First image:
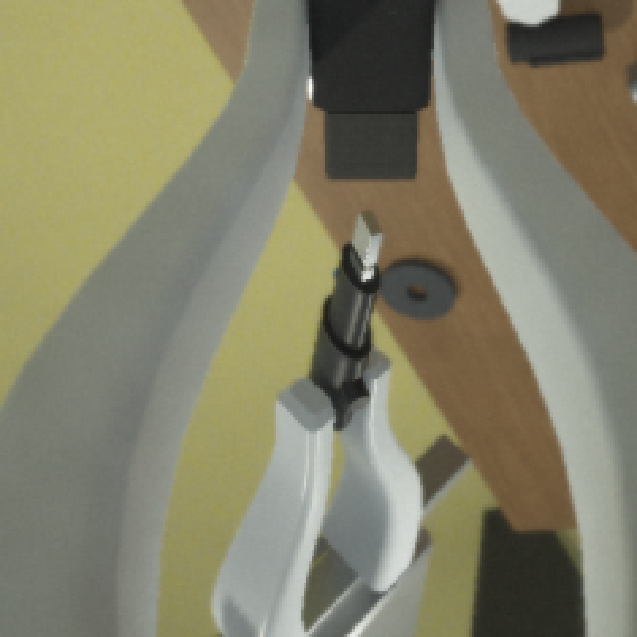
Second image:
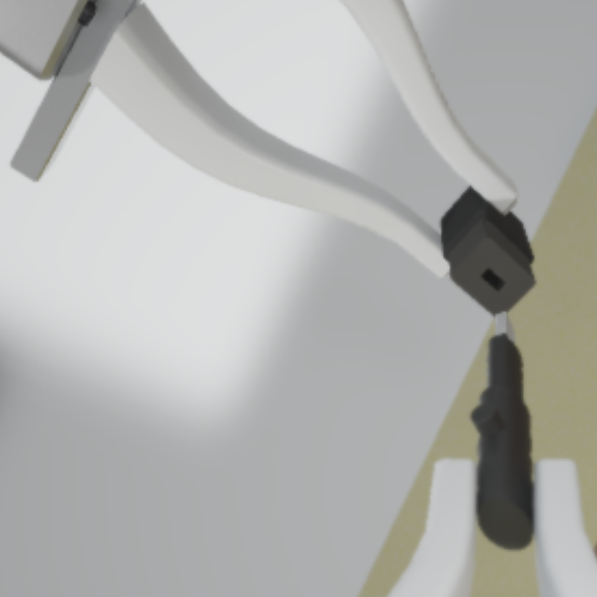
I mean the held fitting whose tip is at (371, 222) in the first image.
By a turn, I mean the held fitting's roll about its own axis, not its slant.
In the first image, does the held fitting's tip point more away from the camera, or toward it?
toward

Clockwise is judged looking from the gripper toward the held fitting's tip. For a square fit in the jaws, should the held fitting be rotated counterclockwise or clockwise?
clockwise

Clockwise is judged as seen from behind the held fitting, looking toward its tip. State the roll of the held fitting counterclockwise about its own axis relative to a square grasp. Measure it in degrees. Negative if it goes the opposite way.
+22

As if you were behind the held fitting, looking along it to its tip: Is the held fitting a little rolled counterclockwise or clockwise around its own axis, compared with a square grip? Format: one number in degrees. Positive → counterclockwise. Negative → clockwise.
+22

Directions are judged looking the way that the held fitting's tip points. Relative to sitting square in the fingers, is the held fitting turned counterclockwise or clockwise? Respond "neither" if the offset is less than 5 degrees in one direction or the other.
counterclockwise
